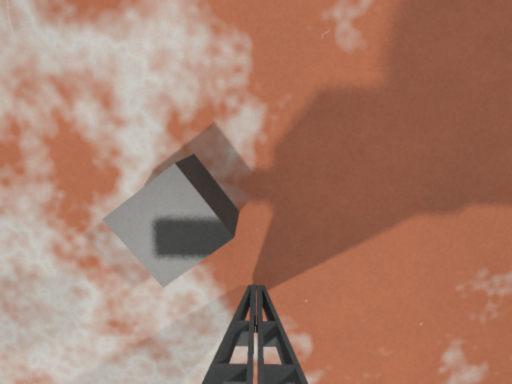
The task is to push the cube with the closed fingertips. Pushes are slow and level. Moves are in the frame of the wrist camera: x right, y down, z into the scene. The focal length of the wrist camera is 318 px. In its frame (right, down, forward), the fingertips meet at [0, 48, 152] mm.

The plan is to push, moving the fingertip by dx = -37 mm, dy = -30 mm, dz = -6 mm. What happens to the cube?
It slides, and turns clockwise by about 40° (seen from above).

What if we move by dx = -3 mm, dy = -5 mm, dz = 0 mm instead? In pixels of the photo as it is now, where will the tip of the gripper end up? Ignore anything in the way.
[249, 281]

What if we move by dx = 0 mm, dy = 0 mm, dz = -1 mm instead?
[256, 293]
